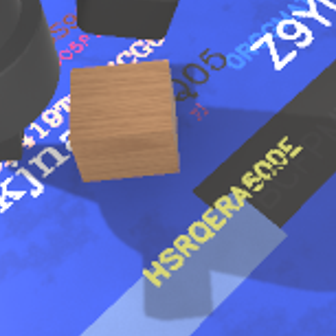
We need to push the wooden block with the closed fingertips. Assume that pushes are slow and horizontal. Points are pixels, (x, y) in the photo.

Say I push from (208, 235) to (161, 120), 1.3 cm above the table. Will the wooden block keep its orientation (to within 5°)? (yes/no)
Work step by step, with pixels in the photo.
In the photo, it goes mostly up.
The center of mass is at (125, 121). Projected to the push's height, it's at (127, 126).
The push's line passes right of the center of mass.
Pushing up, right of the center of mass, turns it counterclockwise.
Answer: no
